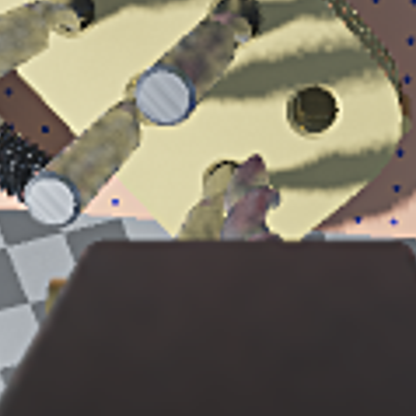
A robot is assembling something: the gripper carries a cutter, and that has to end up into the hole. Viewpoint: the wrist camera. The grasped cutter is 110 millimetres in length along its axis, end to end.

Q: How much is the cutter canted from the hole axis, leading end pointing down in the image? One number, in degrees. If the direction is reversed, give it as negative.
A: 2
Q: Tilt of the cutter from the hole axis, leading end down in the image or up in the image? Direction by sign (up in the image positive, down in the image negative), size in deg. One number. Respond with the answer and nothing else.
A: -2
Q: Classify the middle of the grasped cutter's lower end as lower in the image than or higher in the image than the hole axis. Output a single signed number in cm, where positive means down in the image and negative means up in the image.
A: 0.06
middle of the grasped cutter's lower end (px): (254,179)
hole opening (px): (314,111)
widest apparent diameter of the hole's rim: 47 px
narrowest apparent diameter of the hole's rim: 47 px
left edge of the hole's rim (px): (290,110)
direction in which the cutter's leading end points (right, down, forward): [0.02, -0.39, 0.92]
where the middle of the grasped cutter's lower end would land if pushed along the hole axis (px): (284,112)
